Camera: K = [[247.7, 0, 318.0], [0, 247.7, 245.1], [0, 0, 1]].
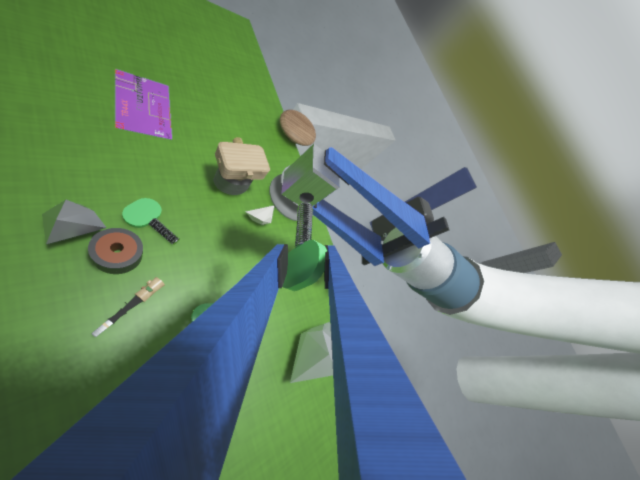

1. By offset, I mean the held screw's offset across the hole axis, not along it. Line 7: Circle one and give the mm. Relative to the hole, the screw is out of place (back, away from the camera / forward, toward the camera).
Forward, toward the camera, 9 mm
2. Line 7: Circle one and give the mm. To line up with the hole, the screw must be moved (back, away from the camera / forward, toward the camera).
Back, away from the camera, 9 mm
